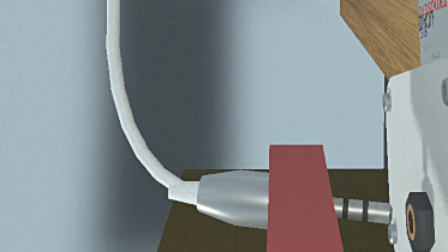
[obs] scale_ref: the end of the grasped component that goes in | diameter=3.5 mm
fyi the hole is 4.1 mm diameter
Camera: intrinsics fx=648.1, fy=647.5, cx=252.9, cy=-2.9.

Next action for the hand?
Swing the grasped component's back end 6° down in the image and 8° towards the camera, pivoting on its tip. Shift the grasped component 1 mm down in the image and 1 mm towards the camera. Then slide it straight in.
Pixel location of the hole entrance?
(411, 222)
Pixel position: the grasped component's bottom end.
(392, 213)
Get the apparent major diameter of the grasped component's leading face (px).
14
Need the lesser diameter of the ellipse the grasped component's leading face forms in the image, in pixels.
1
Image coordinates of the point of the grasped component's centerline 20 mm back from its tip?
(280, 201)
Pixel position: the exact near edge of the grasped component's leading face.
(392, 213)
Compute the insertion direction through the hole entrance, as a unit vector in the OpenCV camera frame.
[1.00, -0.01, -0.02]
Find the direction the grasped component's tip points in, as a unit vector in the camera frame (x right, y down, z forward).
[0.98, 0.05, -0.18]
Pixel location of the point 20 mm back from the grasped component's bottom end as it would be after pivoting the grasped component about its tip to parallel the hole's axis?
(279, 214)
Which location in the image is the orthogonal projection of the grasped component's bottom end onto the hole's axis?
(393, 222)
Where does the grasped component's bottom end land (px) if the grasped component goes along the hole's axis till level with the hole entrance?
(409, 213)
